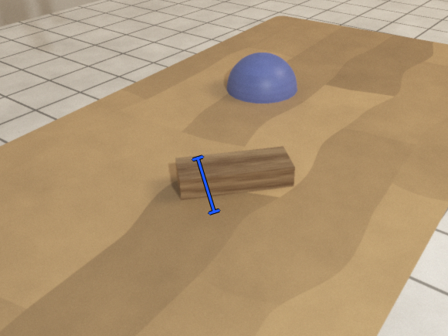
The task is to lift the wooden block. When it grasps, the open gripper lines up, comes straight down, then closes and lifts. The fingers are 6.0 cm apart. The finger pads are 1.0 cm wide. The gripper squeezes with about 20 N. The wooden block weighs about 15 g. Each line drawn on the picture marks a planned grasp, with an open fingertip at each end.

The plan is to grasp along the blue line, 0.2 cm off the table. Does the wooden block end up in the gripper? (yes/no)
yes
